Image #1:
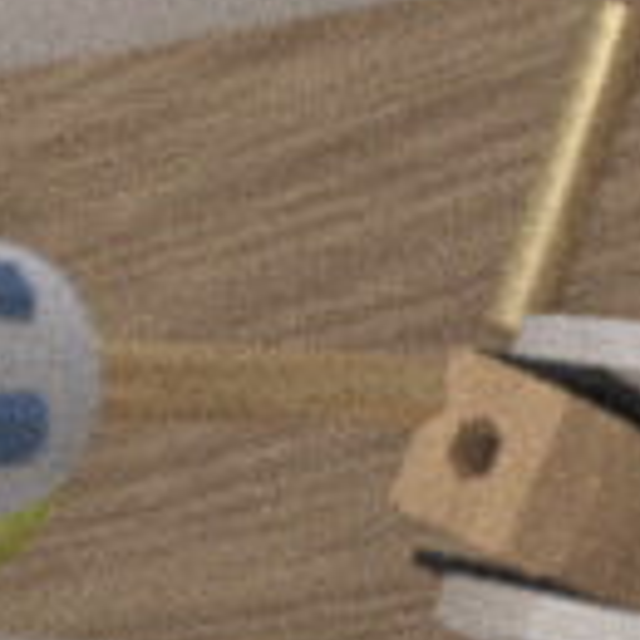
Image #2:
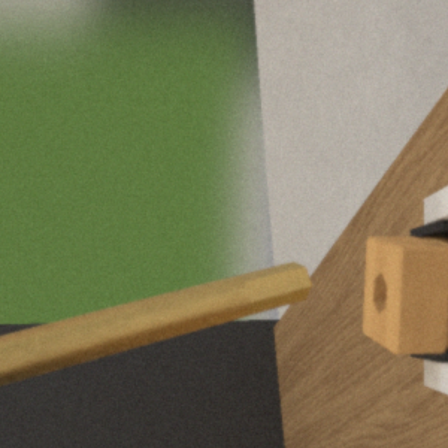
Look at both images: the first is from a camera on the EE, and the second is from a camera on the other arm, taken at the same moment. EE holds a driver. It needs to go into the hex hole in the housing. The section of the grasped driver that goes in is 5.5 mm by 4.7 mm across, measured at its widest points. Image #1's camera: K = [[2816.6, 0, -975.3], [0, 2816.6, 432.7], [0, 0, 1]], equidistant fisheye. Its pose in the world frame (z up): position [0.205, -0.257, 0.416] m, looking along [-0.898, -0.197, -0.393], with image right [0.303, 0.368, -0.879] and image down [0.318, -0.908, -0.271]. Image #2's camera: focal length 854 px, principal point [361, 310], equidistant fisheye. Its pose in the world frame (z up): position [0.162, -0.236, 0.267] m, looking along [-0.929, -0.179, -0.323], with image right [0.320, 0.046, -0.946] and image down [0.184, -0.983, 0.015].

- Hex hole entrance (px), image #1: [474, 448]
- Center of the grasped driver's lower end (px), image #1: [423, 391]
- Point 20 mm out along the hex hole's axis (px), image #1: [334, 381]
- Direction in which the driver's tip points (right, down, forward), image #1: [0.77, 0.00, 0.63]
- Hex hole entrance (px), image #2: [379, 293]
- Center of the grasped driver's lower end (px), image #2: [301, 280]
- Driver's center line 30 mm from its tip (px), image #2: [95, 335]
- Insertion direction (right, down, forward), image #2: [0.95, -0.02, 0.32]
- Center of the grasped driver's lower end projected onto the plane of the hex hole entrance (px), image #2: [386, 279]
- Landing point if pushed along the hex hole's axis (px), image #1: [506, 432]
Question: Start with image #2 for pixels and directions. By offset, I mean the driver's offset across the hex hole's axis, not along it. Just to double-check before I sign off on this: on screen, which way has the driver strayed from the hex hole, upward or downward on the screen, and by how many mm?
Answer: Upward, 1.9 mm
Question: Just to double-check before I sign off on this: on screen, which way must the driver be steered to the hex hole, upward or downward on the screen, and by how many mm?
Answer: Downward, 1.9 mm
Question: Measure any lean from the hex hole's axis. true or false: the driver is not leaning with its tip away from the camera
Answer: false
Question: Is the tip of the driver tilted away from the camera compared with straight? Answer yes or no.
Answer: yes
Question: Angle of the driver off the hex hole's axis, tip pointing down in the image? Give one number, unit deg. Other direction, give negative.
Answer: -12.1
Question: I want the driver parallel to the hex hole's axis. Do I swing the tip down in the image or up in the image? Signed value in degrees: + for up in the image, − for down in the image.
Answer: -12.1
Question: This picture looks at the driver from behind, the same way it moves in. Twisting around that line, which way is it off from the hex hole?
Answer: Counterclockwise.
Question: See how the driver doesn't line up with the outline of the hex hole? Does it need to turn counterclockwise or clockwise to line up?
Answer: clockwise
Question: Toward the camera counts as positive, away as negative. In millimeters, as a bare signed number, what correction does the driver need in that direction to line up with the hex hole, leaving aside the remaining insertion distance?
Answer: -2.9
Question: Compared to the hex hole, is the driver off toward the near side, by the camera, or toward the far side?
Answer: Toward the near side, 2.9 mm.
